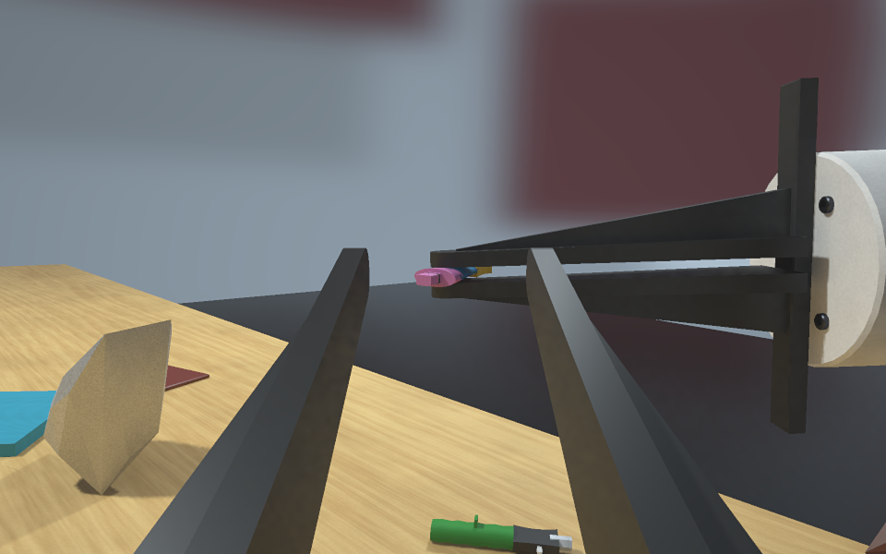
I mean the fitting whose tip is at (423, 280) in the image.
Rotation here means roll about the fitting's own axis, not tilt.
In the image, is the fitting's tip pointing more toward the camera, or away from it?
toward
